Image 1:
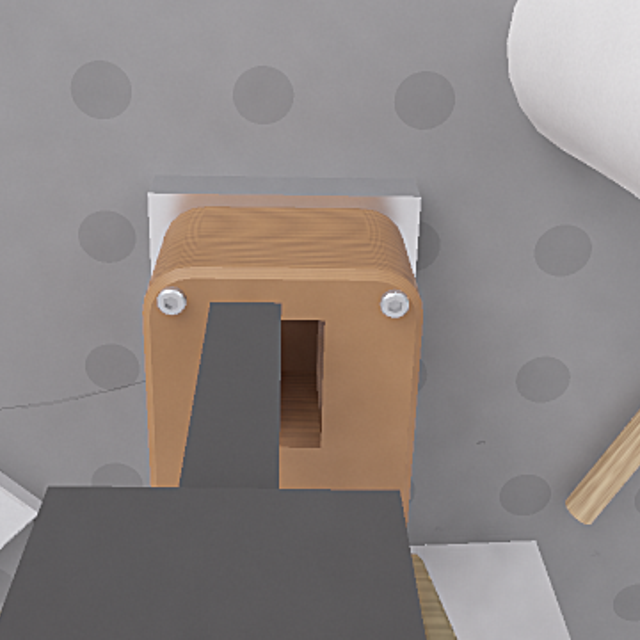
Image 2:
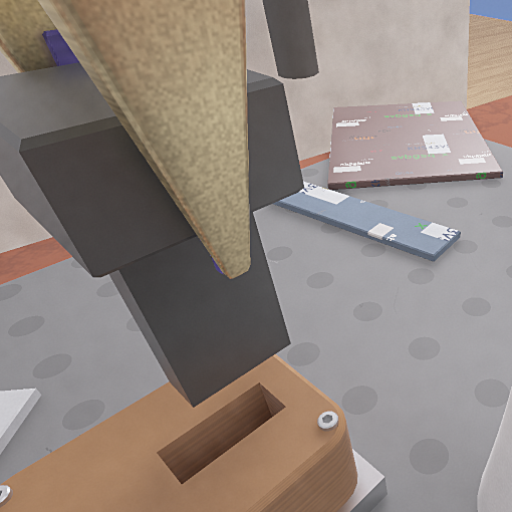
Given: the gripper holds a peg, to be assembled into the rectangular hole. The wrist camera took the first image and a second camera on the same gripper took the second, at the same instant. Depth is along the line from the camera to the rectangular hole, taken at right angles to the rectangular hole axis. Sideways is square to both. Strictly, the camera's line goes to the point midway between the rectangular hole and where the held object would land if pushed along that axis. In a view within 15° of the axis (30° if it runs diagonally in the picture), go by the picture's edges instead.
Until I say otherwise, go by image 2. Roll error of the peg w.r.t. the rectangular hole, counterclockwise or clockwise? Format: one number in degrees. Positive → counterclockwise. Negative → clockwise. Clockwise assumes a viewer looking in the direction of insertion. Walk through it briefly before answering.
Across its tip, its midline runs from (185, 394) to (276, 337)
Matched to the rectangular hole, that would run from (185, 394) to (276, 337)
So it's rolled about 0°
So: 0

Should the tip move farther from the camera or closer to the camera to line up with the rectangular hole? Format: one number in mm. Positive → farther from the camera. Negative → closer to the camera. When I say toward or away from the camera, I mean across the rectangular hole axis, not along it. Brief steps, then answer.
Image 2: tip at (233, 364), rectangular hole at (224, 428)
Image 1: tip at (246, 370), rectangular hole at (289, 385)
Let g be the gap along the axis, d the offset away from image 2's camera, and s the offset to the right in image 2
s ≈ 7.7 mm
In image 2 it looks 13.0 mm out along the axis: 0.66 g + 0.75 d - 0.03 s = 13.0
In image 1 it looks -7.1 mm across the axis (right is positive): -0.97 d + 0.26 s = -7.1
Solving: g = 9.4 mm, d = 9.4 mm
So: -9.4

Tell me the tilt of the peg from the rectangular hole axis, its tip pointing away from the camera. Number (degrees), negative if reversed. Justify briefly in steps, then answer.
If it were straight, the peg would be seen about 47° from end-on
It's seen about 47° from end-on
Its rear end leans 47 - 47 = 0°
So: 0

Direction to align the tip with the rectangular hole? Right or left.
left
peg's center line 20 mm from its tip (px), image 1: (239, 454)
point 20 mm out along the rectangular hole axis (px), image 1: (289, 464)
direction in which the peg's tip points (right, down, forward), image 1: [0.00, -0.32, 0.95]
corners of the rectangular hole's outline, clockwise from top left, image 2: (156, 452), (259, 382), (286, 406), (181, 484)
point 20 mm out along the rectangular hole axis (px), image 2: (196, 373)
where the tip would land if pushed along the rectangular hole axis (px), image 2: (243, 388)
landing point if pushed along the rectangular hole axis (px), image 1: (248, 338)

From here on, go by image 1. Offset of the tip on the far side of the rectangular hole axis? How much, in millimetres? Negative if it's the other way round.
-9.5

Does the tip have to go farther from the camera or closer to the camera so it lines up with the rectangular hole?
farther

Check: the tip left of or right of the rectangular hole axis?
left

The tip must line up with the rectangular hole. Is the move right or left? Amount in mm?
7.5 mm right
